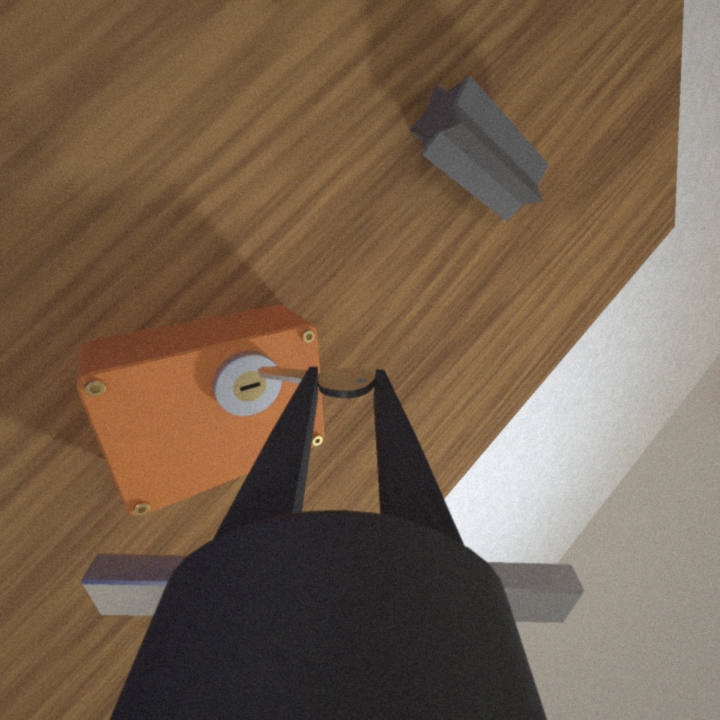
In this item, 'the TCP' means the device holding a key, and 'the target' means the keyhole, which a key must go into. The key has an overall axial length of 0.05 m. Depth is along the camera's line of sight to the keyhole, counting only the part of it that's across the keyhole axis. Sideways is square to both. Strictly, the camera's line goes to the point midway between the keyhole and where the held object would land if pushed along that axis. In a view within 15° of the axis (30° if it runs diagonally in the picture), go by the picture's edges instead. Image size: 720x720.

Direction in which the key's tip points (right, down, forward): [-0.91, -0.10, 0.41]
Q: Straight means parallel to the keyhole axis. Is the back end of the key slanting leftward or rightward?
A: It slants rightward.
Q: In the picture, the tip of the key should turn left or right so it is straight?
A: right
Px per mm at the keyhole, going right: 2.4
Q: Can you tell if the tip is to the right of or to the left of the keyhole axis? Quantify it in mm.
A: 7.3 mm right
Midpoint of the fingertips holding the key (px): [346, 381]
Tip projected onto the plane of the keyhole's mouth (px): [253, 362]
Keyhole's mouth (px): [250, 386]
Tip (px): [260, 370]
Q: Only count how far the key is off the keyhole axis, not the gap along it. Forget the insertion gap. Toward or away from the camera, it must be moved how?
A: Away from the camera
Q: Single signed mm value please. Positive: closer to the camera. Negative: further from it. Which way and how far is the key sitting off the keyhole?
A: 8.4
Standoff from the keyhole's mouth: 8.1 mm
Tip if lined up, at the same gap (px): [256, 394]
